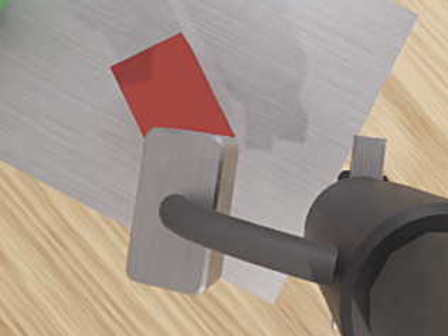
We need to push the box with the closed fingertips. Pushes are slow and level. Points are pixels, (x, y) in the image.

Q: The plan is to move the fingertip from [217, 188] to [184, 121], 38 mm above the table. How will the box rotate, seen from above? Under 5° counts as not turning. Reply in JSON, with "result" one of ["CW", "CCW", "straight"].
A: {"result": "straight"}
